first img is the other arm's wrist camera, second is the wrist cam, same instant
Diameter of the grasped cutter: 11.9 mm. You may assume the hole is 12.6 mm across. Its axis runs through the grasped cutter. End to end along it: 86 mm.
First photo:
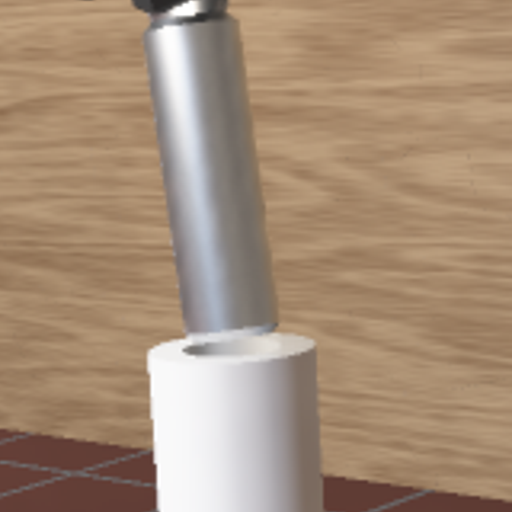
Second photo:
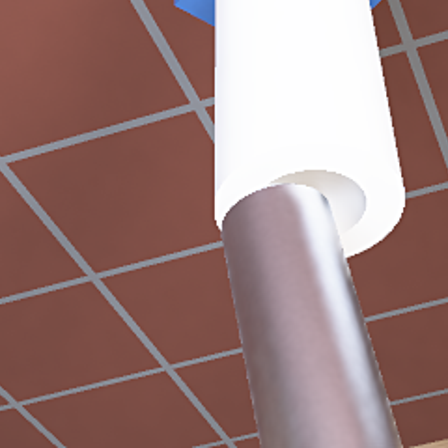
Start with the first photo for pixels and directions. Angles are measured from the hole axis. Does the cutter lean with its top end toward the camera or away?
away
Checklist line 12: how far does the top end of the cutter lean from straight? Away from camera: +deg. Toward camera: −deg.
7°
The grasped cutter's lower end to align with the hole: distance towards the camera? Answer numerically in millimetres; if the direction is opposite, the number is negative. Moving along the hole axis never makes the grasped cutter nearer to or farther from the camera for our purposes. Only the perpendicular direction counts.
-4
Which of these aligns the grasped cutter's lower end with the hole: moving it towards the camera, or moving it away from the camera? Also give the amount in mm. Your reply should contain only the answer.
away, 4 mm
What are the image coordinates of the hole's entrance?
(232, 347)
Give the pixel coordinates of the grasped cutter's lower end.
(234, 337)
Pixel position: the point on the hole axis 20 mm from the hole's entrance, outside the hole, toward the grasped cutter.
(222, 187)
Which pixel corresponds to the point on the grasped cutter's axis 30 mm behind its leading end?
(199, 92)
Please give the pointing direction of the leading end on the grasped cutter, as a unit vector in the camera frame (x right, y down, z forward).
[0.14, 0.98, 0.13]
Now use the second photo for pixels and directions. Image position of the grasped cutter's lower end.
(274, 213)
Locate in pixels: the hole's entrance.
(309, 207)
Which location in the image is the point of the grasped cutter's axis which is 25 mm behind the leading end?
(328, 437)
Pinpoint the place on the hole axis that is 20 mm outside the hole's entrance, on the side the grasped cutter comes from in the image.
(325, 377)
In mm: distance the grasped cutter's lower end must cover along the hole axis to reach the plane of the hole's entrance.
2 mm
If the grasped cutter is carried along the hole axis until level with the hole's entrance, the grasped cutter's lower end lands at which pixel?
(273, 198)
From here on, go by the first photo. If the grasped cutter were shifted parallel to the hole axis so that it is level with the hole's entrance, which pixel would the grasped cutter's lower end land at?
(235, 353)
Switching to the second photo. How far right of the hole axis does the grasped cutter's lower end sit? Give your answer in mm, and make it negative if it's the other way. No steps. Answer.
-4
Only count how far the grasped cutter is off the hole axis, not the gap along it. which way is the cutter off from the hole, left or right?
left
